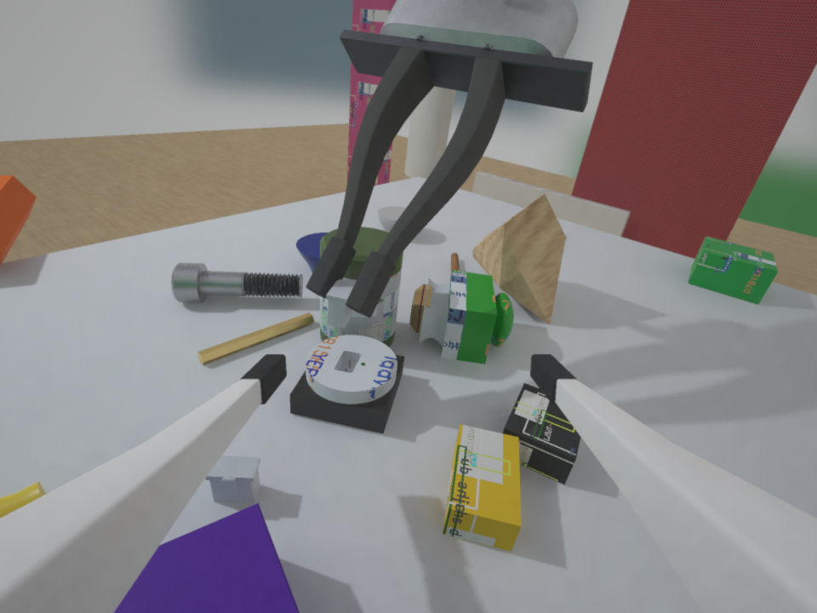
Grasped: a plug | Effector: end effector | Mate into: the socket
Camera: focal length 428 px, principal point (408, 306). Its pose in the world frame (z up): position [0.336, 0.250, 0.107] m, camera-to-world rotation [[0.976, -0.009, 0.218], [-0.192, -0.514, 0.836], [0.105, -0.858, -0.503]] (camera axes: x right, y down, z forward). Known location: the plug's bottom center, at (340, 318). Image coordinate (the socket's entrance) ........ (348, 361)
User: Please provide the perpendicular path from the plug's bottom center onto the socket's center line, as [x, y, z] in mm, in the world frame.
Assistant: [4.2, -1.0, 0.0]

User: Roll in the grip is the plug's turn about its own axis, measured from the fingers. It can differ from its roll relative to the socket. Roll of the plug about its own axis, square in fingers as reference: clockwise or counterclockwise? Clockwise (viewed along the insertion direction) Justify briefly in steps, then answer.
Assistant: Across its bottom, its midline runs from (331, 316) to (349, 320)
Square in the fingers, that would run from (332, 314) to (348, 321)
So it's rolled about 20° counterclockwise
Answer: counterclockwise

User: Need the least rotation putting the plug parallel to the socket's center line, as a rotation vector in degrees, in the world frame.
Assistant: [1, -2, 0]

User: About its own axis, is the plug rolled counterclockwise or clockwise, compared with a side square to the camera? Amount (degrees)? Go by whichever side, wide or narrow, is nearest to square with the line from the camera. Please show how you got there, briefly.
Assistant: Across its bottom, its midline runs from (331, 316) to (349, 320)
Square to the camera, that would run from (330, 317) to (349, 318)
So it's rolled about 15° clockwise
Answer: clockwise, 15°

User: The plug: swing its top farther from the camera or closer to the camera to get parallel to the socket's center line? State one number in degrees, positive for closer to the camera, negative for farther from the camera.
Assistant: 1

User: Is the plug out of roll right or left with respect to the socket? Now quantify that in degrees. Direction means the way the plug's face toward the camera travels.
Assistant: right, 1°

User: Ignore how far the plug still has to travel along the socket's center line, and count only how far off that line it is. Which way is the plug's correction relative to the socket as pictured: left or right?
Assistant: Right

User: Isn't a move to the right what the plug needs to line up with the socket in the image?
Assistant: Yes
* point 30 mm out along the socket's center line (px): (350, 307)
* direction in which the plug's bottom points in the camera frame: [-0.14, 0.86, 0.48]
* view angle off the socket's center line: 52°
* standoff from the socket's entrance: 23.9 mm
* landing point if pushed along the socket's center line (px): (339, 360)
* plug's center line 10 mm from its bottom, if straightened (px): (340, 298)
